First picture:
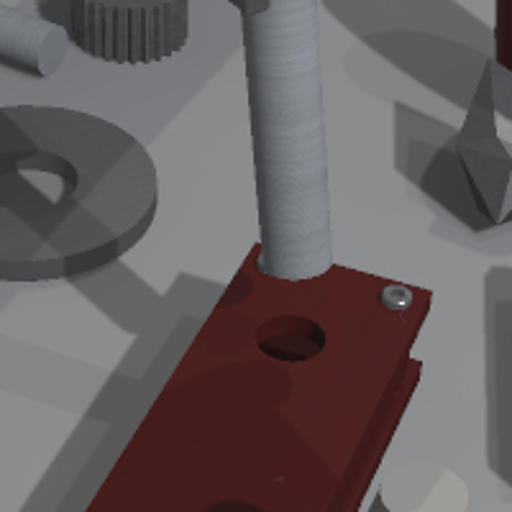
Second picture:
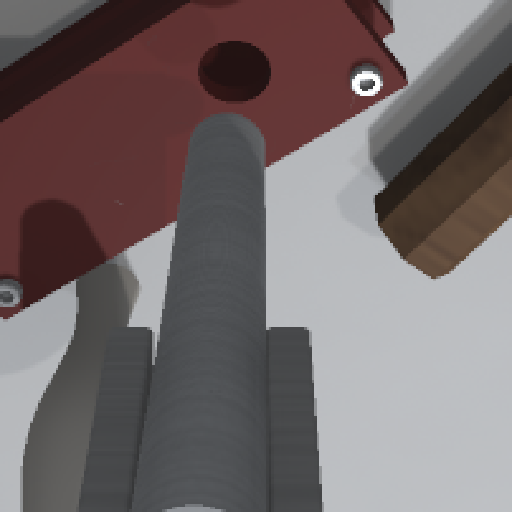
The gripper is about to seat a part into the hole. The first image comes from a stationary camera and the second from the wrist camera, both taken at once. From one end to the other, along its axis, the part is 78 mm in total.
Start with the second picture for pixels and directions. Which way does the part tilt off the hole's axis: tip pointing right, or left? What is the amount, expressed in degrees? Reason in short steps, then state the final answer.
Tip at [226, 148]
50 mm back along its center line: [211, 351]
If it were straight, that would be at [217, 424]
The difference has a component of 7.7 px left
At about 8.87 px/mm, that's 7.7 / 8.87 = 0.9 mm
Its rear end leans asin(0.9 / 50) = 1° that way, so its tip points right
=> 1° right
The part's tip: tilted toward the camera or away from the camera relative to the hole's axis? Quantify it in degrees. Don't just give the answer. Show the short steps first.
If it were straight, the part would be seen about 37° from end-on
It's seen about 26° from end-on
Its rear end leans 37 - 26 = 11° toward the camera, so its tip points away from the camera
=> 11° away
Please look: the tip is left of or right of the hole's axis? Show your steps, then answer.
Tip at [226, 148], hole at [234, 72]
Gap along the axis ≈ 19.4 mm
Pushed straight in, it lands at [229, 80]
Its miss has a component of 5.0 px left
Scale that way ≈ 5.65 px/mm
Offset = 5.0 / 5.65 = 0.9 mm
=> left
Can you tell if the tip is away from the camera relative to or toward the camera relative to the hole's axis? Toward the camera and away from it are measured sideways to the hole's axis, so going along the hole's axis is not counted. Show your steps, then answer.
The second picture: tip at [226, 148], hole at [234, 72]
The first picture: tip at [297, 261], hole at [290, 337]
Let g be the gap along the axis, d the offset away from the second picture's camera, and s the offset to the right in the second picture
s ≈ -0.9 mm
In the second picture it looks 12.0 mm out along the axis: 0.55 g + 0.84 d = 12.0
In the first picture it looks 13.3 mm out along the axis: 0.75 g - 0.54 d + 0.38 s = 13.3
Solving: g = 19.4 mm, d = 1.6 mm
=> away
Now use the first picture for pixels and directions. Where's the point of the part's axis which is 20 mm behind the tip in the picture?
[290, 159]
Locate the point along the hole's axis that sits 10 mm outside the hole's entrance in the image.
[293, 296]
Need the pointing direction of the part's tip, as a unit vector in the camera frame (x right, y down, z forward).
[0.05, 0.84, 0.54]
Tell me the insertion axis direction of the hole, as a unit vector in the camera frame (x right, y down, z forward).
[-0.08, 0.74, 0.67]
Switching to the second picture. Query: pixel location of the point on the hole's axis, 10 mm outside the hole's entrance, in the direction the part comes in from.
[233, 105]
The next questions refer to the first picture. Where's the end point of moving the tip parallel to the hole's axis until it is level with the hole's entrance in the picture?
[291, 344]
